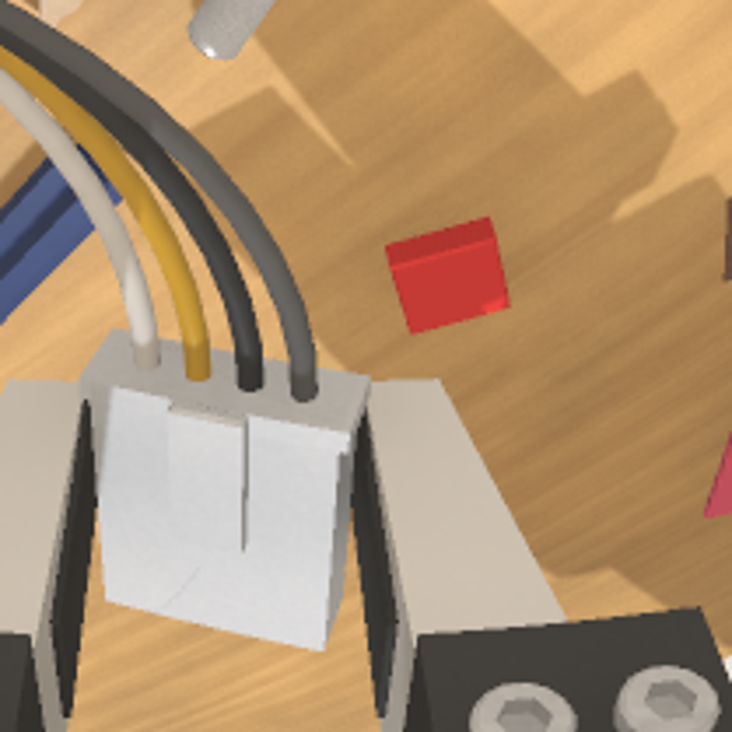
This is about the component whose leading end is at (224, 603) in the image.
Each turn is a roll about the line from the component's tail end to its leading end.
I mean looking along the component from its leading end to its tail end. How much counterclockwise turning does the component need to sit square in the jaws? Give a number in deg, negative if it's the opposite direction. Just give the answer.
-18
